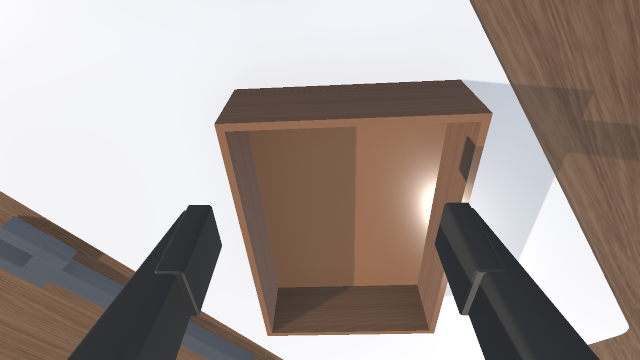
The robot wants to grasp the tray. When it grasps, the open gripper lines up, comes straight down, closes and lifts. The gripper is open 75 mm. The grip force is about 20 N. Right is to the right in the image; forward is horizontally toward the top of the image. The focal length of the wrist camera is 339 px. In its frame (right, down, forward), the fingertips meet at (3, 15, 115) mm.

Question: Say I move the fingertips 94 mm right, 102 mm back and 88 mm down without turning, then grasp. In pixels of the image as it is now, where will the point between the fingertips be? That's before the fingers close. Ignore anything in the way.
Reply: (454, 246)

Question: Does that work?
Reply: Yes
